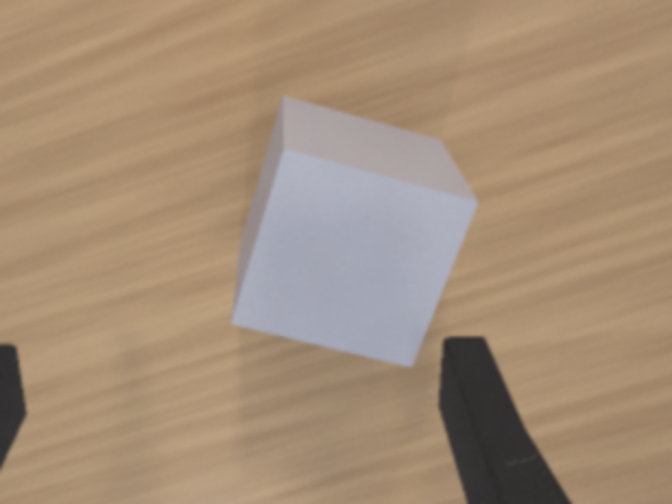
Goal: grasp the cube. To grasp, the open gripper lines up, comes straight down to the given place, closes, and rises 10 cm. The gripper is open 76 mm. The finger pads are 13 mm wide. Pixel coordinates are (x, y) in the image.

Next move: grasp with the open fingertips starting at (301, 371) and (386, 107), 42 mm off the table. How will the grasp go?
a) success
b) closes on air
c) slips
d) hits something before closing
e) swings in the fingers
a
